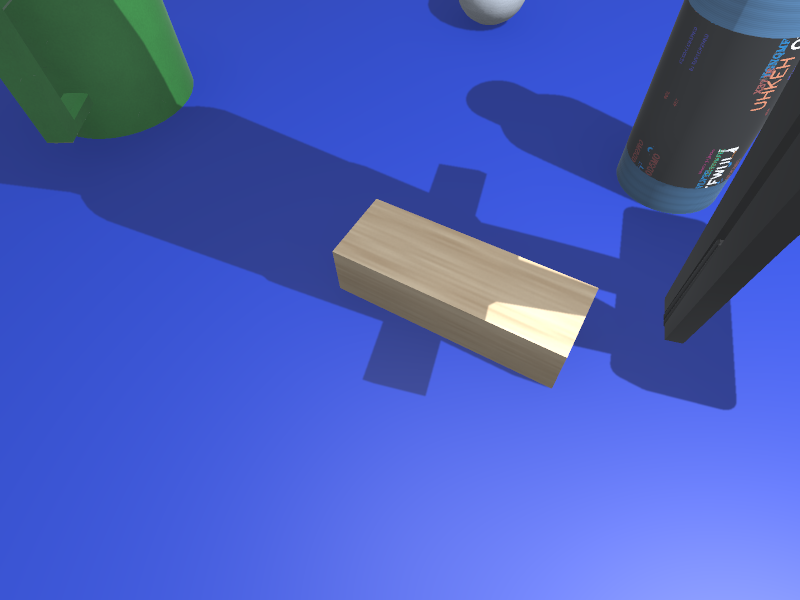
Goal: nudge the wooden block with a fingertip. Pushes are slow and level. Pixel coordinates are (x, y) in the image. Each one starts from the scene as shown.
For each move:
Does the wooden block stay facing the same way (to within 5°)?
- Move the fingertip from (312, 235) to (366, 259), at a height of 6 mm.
Yes
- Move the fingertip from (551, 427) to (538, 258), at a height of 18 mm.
No
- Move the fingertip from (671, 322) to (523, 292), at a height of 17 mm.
Yes
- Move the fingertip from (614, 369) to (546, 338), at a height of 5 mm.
Yes
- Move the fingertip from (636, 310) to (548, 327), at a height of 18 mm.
No
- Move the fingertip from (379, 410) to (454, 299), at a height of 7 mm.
Yes
